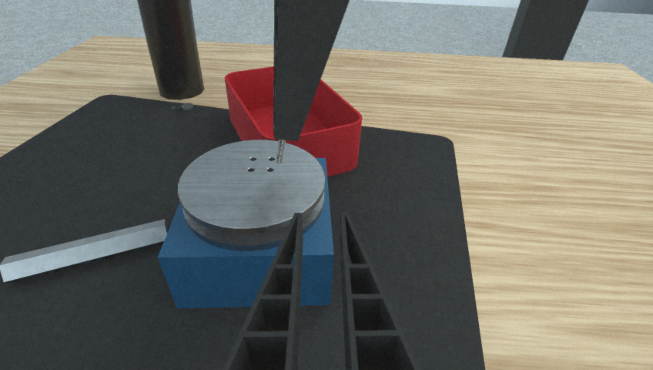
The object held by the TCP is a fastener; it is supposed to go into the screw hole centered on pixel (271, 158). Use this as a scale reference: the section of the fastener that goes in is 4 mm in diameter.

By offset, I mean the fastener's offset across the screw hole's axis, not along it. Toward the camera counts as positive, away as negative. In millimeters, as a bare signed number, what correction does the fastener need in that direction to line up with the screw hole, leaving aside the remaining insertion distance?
-15.8
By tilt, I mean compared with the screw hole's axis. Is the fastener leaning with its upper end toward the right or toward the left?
Its upper end is leaning toward the right.
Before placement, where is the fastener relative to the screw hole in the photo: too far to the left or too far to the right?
It's too far to the right.
